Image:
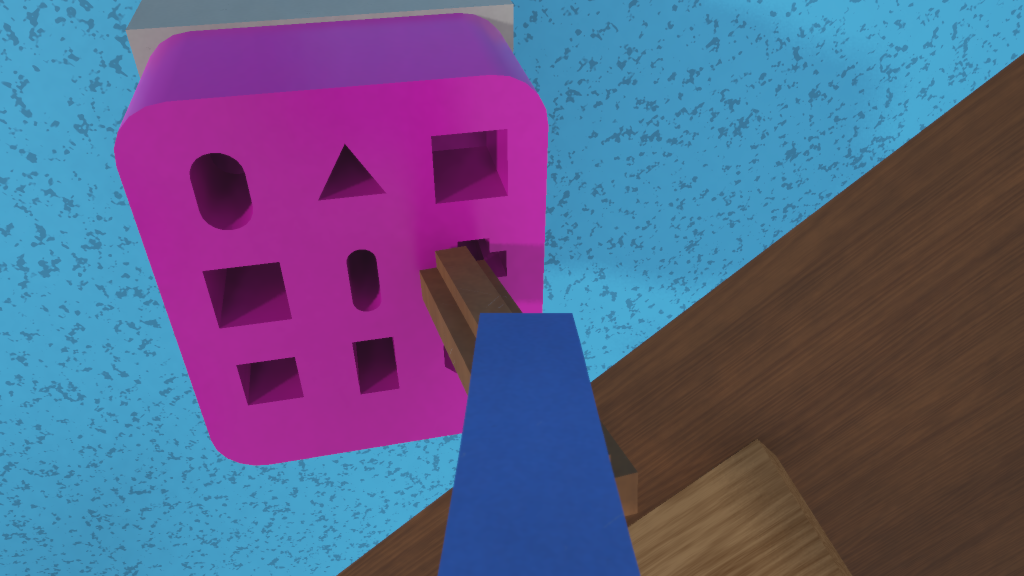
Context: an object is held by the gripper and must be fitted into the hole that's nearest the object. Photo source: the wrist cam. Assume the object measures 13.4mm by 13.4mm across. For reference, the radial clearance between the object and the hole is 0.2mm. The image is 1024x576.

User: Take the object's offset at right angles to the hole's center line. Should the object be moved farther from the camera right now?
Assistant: Yes

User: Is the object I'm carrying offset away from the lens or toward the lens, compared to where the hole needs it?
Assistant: It's offset toward the lens.

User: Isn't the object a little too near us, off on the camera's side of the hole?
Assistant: Yes

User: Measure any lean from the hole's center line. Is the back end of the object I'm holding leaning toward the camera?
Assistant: Yes.

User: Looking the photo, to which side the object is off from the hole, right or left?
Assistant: Left

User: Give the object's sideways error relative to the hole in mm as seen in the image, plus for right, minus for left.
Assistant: -4.8 mm

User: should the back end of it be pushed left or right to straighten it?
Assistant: left

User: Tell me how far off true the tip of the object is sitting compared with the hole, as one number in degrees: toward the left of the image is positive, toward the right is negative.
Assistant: 7°

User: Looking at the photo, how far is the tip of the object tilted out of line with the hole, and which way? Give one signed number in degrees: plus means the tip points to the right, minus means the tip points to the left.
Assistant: -7°
